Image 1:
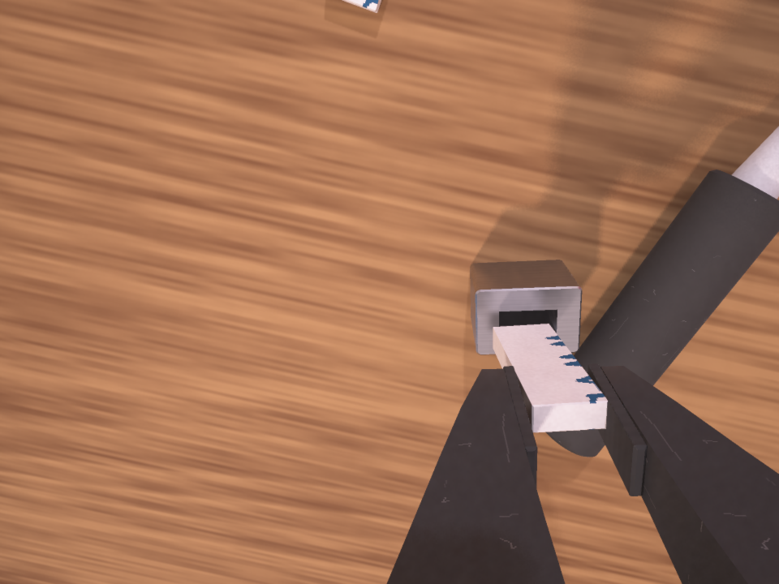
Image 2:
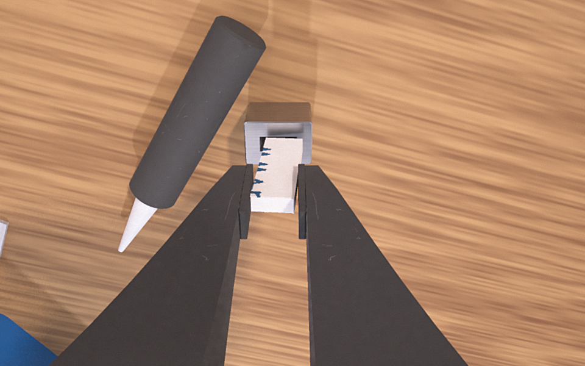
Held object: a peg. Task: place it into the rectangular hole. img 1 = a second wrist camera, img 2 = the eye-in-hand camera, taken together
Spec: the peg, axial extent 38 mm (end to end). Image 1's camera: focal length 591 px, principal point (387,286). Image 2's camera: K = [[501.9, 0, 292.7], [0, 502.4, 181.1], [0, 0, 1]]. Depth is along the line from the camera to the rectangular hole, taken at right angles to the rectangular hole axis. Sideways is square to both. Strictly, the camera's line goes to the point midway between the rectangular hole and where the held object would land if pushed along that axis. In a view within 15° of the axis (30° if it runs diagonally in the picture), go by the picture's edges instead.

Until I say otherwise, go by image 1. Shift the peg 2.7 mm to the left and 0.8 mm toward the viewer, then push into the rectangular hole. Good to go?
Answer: Not yet. That move goes the wrong way. Tilt the peg's back end 5.3° to the left, pivoting on its leading end. Shift the peg 2.7 mm to the right and 0.8 mm toward the viewer. Then push it straight in.
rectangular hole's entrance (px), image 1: (528,322)
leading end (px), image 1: (520,335)
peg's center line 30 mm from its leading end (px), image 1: (556,395)
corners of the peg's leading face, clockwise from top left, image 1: (492,326), (548,323), (548,344), (492,348)
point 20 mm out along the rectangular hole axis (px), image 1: (542,360)
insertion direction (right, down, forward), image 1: [0.07, -0.34, 0.94]
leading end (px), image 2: (284,144)
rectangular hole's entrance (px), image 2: (278,144)
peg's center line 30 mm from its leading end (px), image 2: (275,189)
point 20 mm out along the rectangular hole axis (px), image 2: (276,169)
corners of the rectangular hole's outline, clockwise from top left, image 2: (259,136), (296,136), (296,151), (260,151)
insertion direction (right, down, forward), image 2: [0.00, -0.48, 0.88]
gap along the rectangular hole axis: 4.0 mm
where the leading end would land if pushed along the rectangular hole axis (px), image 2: (284,140)
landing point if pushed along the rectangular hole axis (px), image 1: (518,328)
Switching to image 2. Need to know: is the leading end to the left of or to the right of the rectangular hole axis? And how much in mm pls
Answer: right, 2.2 mm
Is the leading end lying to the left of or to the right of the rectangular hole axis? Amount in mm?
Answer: right, 2.2 mm
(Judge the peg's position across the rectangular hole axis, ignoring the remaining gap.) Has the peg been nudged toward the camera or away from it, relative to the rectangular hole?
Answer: Toward it
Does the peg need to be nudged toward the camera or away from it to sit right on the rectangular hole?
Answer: Away from it
